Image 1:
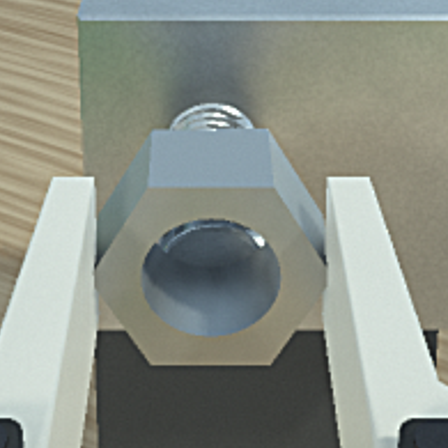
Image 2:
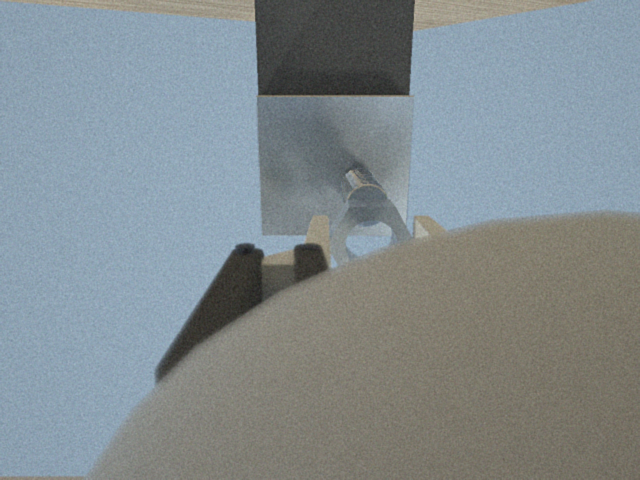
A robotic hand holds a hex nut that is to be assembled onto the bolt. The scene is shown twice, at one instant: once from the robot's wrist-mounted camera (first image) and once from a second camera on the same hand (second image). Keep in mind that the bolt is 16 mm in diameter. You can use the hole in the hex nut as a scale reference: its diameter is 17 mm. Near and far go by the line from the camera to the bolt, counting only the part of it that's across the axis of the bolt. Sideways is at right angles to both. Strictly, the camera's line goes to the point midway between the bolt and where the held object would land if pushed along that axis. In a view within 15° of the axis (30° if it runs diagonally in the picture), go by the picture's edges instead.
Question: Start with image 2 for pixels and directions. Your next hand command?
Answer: Swing the hex nut's rear end 2 degrees away from the camera, pivoting on its leading end. Move the hex nut 3.6 mm right and 9.7 mm towards the camera. Then push it straight on.
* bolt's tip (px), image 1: [212, 278]
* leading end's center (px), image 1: [210, 213]
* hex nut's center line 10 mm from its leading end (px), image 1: [210, 260]
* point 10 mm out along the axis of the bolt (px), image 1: [212, 325]
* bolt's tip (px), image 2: [367, 206]
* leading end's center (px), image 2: [367, 234]
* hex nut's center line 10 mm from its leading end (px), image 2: [370, 242]
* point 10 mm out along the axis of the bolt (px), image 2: [370, 213]
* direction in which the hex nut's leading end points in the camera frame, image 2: [0.01, -0.27, 0.96]
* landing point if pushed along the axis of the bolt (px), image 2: [367, 234]
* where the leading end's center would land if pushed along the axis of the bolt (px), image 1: [210, 211]
